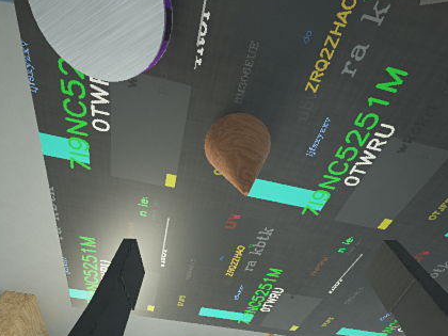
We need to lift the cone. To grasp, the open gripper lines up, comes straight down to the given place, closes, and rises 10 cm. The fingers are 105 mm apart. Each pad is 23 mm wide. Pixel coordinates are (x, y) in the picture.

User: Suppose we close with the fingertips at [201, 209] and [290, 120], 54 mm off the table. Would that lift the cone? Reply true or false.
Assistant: true
